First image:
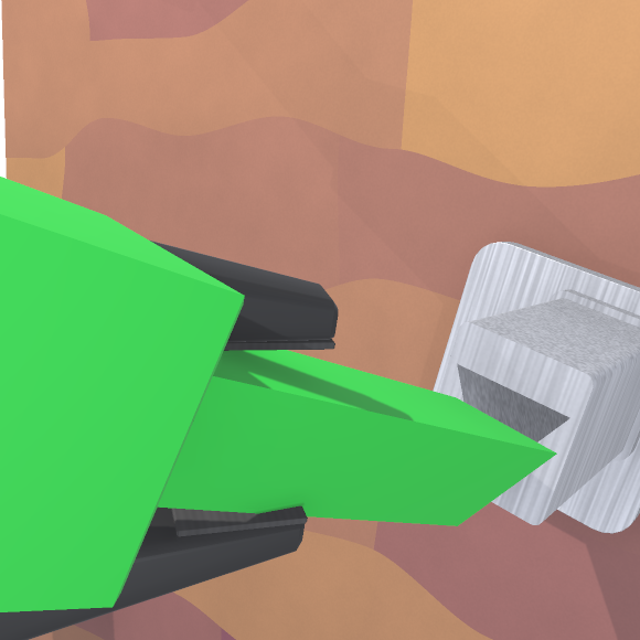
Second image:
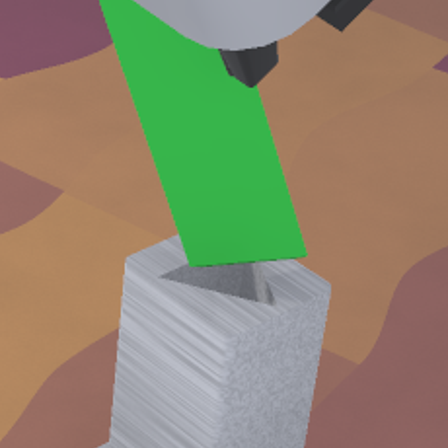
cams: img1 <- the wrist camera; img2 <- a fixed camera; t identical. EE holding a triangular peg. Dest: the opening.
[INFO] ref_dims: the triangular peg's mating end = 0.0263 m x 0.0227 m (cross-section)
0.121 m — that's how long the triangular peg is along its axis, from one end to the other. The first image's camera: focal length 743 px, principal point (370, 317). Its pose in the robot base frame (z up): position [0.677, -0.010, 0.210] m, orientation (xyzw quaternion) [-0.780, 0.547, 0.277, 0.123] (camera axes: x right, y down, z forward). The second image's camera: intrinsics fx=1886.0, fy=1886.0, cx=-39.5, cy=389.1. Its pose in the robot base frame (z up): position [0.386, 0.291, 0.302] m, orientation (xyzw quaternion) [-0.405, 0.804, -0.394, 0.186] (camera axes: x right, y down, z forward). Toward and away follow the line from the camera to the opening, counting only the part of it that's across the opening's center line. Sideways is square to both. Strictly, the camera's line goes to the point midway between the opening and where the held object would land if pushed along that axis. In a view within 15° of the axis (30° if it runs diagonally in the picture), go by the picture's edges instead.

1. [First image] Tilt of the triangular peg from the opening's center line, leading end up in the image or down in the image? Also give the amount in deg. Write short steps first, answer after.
Leading end at (491, 458)
50 mm back along its center line: (316, 425)
If it were straight, that would be at (343, 549)
The difference has a component of 121.3 px up in the image
At about 6.76 px/mm, that's 121.3 / 6.76 = 17.9 mm
Its rear end leans asin(17.9 / 50) = 21° that way, so its leading end points down in the image
Final answer: 21° down
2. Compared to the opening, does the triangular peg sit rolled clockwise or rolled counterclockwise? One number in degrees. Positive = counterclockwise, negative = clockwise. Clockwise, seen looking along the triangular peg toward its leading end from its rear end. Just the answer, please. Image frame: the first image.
+2
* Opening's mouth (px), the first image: (500, 422)
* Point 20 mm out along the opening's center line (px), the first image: (455, 446)
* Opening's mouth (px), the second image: (227, 273)
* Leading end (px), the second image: (258, 245)
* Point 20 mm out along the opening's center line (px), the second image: (237, 194)
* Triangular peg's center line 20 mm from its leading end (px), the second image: (233, 166)
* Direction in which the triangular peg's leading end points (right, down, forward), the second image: [0.34, 0.78, 0.53]
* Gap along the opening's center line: 8.2 mm
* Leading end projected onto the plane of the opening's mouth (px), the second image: (253, 277)
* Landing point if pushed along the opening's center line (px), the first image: (508, 448)
